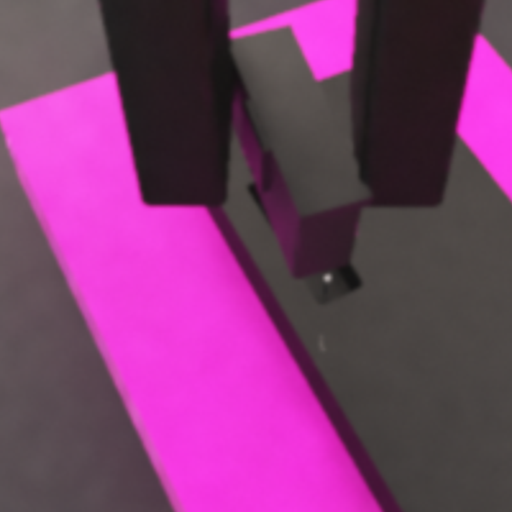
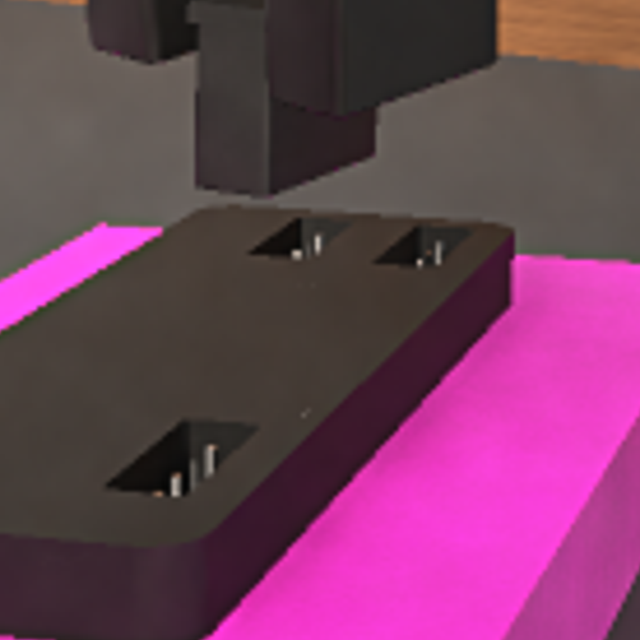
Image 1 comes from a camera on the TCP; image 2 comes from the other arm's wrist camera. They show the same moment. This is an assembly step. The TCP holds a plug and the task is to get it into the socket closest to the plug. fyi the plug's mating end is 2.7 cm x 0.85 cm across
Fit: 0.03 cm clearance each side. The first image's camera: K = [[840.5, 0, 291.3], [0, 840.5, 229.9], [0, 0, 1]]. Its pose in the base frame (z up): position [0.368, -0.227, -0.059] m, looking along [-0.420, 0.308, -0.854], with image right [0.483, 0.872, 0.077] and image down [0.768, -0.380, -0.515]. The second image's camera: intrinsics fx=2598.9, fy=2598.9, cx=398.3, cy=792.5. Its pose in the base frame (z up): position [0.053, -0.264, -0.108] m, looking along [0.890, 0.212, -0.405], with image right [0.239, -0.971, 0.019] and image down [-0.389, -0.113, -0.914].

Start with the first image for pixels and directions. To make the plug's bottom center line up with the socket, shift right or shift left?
Right
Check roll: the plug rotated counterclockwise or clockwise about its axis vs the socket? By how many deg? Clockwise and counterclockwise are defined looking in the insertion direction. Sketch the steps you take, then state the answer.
Across its bottom, its midline runs from (261, 200) to (317, 184)
Matched to the socket, that would run from (263, 204) to (315, 180)
So it's rolled about 9° clockwise
Answer: Clockwise, 9°
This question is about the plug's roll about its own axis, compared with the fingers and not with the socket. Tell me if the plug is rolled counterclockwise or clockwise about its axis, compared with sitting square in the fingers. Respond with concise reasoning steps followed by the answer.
Across its bottom, its midline runs from (261, 200) to (317, 184)
Square in the fingers, that would run from (259, 191) to (319, 192)
So it's rolled about 20° counterclockwise
Answer: Counterclockwise
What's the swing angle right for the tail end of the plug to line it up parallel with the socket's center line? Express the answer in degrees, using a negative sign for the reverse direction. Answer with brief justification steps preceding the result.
Bottom at (289, 192)
10 mm back along its center line: (292, 151)
If it were straight, that would be at (295, 150)
The difference has a component of 2.6 px left
At about 7.61 px/mm, that's 2.6 / 7.61 = 0.3 mm
Its tail end leans asin(0.3 / 10) = 2° that way, so its bottom points right
Answer: +2
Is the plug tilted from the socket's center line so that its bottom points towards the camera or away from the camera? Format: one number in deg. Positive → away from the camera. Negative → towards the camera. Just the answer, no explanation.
+1
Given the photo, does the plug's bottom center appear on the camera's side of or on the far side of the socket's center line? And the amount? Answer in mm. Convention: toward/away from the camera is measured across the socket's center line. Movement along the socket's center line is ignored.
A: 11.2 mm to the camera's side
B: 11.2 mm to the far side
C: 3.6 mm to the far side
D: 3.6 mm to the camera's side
A
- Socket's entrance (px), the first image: (303, 234)
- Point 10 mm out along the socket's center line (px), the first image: (308, 203)
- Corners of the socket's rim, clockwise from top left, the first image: (244, 185), (288, 167), (365, 285), (319, 307)
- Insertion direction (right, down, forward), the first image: [-0.08, 0.52, 0.85]
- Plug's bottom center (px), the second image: (287, 171)
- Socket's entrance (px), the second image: (185, 455)
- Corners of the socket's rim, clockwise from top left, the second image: (100, 488), (184, 418), (263, 424), (185, 496)
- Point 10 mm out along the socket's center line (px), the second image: (183, 363)
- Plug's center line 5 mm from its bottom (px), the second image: (289, 122)
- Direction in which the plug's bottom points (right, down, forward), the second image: [-0.06, 0.91, 0.41]
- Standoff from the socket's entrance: 29.1 mm
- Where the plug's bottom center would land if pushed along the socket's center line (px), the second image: (287, 444)
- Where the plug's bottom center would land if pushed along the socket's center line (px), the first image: (276, 286)
